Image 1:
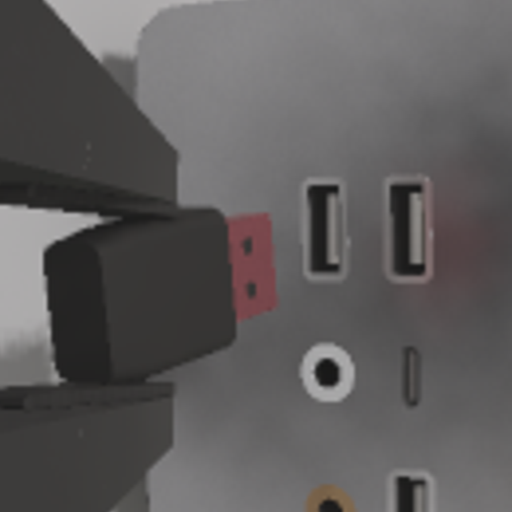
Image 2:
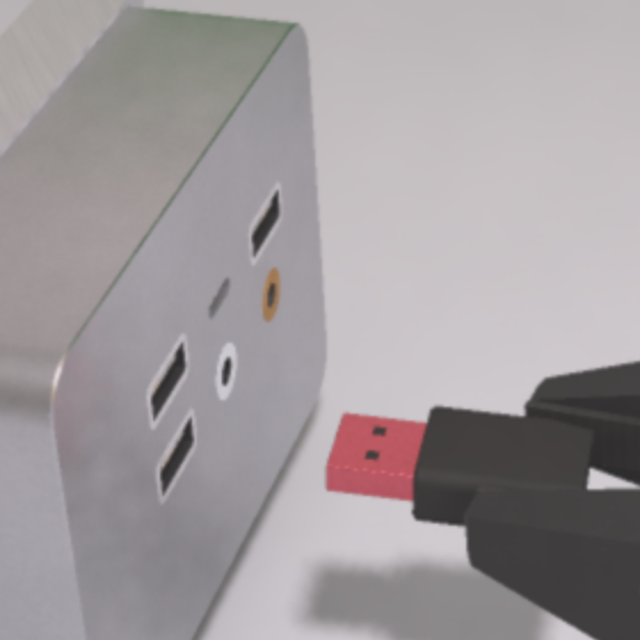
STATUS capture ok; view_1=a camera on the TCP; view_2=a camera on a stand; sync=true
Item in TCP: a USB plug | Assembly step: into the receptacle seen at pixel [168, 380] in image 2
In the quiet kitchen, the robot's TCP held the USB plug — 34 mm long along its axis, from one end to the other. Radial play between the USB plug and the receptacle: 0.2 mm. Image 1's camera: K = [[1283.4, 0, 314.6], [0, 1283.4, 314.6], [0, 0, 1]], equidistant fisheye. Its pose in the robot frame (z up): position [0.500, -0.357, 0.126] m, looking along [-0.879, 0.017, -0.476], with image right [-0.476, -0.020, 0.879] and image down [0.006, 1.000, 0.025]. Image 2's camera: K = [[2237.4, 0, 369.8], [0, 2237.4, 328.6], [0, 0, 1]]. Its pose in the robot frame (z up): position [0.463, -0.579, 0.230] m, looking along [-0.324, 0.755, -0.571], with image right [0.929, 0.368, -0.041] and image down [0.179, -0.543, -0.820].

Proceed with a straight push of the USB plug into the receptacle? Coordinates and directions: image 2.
No. Swing the USB plug's back end 7 degrees toward the viewer, pivoting on its tip. Move the USB plug 6.1 mm toward the top of the picture and 8.9 mm toward the viewer. Then slide it straight in.

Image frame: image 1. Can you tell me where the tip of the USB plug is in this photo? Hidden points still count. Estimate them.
[260, 260]

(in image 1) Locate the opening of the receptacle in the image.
[407, 228]

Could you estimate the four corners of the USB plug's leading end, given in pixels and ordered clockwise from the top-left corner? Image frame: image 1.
[241, 212], [271, 212], [279, 308], [249, 307]

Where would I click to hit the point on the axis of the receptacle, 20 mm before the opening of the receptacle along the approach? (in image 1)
[340, 234]

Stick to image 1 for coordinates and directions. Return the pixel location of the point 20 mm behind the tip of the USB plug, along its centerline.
[161, 289]

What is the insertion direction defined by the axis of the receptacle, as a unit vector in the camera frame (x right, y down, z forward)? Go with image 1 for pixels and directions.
[0.48, -0.09, 0.87]

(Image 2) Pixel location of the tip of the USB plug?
[334, 451]

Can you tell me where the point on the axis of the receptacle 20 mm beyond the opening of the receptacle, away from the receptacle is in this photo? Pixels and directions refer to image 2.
[310, 401]

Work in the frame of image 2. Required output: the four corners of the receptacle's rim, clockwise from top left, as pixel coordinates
[182, 339], [186, 369], [153, 423], [149, 392]

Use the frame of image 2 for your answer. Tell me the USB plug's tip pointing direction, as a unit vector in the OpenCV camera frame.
[-0.98, -0.11, 0.14]

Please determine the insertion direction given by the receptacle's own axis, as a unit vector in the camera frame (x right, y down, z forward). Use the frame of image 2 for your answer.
[-0.96, -0.13, 0.26]

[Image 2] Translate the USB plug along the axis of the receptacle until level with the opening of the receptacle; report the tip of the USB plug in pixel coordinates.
[183, 428]

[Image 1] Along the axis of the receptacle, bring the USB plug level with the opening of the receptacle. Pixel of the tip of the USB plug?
[340, 251]
